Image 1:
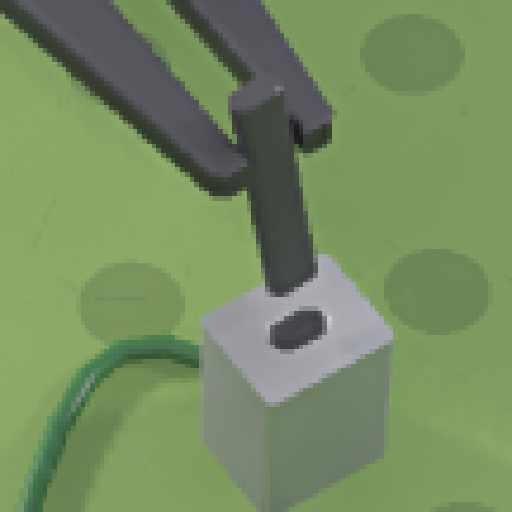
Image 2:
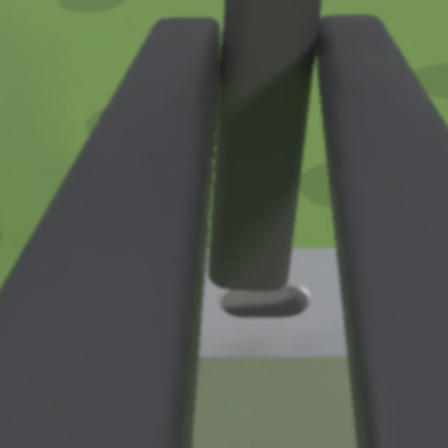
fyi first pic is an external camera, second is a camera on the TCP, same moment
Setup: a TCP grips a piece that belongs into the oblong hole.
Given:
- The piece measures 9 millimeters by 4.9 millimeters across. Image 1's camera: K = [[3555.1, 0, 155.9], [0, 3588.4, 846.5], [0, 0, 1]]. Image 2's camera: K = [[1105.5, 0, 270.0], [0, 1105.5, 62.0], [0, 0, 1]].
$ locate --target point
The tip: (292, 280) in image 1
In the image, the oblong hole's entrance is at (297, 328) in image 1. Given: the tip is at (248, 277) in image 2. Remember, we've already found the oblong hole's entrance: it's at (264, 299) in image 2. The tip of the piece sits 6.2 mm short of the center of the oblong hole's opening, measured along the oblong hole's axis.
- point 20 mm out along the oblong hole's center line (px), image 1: (301, 246)
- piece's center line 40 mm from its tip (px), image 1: (254, 93)
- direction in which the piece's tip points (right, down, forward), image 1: [0.17, 0.54, 0.82]
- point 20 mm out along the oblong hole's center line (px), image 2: (261, 147)
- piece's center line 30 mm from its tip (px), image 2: (268, 48)
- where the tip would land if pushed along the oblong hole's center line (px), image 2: (249, 323)
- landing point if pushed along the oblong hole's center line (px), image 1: (291, 304)
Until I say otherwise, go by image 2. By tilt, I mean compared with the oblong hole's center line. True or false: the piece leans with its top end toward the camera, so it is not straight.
True
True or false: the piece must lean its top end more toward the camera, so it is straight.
False
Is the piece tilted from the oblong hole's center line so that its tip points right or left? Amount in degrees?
left, 5 degrees
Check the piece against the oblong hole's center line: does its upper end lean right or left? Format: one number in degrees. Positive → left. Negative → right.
-5
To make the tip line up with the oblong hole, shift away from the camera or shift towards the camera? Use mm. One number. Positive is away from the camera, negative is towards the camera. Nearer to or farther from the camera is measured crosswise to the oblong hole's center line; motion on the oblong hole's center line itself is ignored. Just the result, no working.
4.3
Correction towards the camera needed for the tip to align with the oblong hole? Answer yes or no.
no
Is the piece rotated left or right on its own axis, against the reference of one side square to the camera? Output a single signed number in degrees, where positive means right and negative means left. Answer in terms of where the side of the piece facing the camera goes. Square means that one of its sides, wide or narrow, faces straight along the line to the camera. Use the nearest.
3
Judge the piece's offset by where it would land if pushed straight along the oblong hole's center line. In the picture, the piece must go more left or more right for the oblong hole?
More right
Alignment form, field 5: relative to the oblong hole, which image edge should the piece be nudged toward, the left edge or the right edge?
Right edge
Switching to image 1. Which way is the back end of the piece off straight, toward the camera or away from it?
Away from the camera, by 4°.
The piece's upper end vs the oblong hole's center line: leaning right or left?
left
